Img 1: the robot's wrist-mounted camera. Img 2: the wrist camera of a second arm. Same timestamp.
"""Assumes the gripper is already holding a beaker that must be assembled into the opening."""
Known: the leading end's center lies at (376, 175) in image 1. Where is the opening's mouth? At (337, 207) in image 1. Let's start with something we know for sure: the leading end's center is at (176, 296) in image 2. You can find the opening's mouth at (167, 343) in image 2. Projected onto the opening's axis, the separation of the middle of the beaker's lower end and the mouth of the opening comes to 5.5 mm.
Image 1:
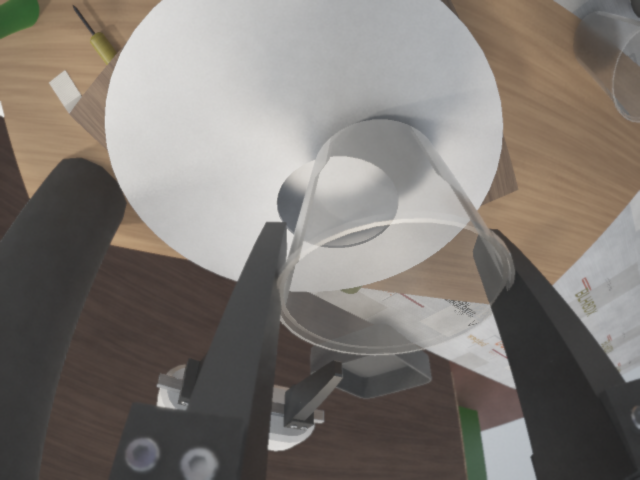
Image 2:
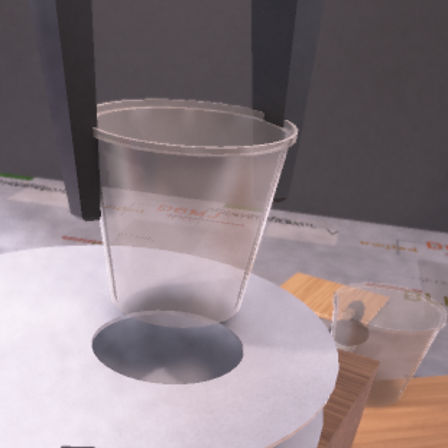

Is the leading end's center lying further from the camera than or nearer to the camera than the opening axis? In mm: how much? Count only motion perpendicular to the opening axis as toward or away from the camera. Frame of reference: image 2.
24 mm further
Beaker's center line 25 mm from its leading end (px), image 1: (385, 225)
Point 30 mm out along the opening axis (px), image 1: (340, 266)
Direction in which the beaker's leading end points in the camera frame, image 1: [0.01, -0.74, 0.67]
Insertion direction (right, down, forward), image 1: [0.01, -0.73, 0.68]
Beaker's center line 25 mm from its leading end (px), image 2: (181, 222)
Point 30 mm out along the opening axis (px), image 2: (173, 250)
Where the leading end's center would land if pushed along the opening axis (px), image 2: (175, 311)
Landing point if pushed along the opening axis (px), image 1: (375, 166)
